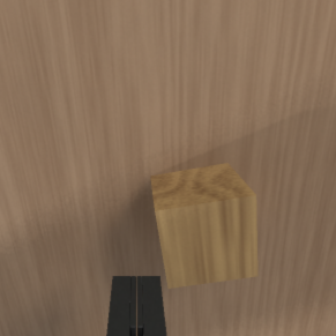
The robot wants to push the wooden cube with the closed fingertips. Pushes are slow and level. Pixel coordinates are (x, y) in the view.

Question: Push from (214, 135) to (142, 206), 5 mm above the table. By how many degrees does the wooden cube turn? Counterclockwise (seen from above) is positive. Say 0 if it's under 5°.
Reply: 28
